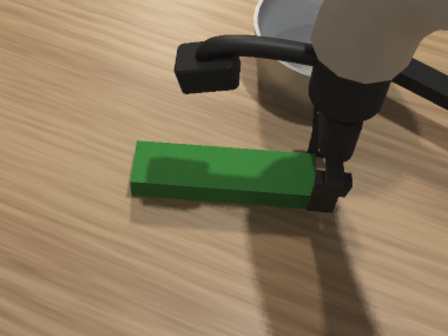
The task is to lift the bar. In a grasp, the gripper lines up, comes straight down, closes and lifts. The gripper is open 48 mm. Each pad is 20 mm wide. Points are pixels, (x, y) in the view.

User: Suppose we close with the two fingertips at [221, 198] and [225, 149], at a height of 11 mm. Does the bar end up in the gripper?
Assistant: Yes
